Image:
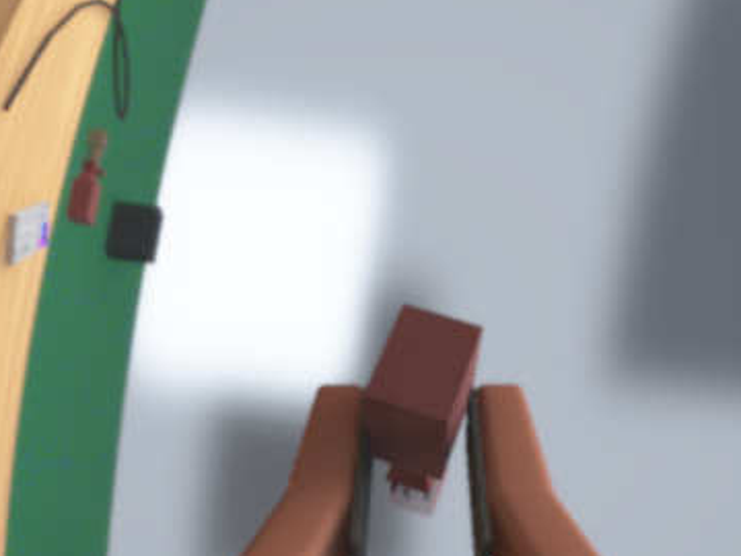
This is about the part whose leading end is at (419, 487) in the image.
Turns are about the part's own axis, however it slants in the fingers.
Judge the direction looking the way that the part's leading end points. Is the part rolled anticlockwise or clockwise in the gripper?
clockwise
